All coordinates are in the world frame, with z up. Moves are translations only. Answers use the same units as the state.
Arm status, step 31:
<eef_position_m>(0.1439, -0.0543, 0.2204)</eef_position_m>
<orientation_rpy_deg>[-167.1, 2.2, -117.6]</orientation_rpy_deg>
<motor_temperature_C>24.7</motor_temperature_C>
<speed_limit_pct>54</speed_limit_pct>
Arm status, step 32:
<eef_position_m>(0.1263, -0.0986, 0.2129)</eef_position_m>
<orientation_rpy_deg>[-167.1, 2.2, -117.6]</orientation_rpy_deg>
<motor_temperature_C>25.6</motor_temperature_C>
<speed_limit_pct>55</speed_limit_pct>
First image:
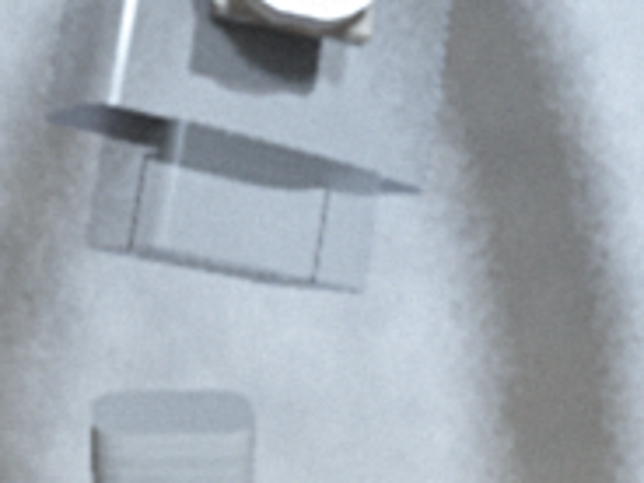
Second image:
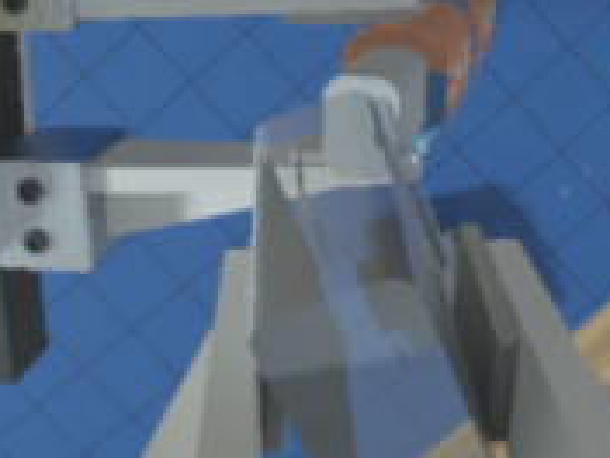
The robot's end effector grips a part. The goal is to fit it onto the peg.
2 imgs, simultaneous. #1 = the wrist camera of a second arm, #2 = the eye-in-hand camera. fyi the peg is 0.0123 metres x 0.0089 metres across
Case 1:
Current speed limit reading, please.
55%
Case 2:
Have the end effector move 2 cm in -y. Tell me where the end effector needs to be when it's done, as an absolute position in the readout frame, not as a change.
(0.1263, -0.1186, 0.2129)
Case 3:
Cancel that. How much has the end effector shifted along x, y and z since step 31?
(-0.0176, -0.0443, -0.0075)
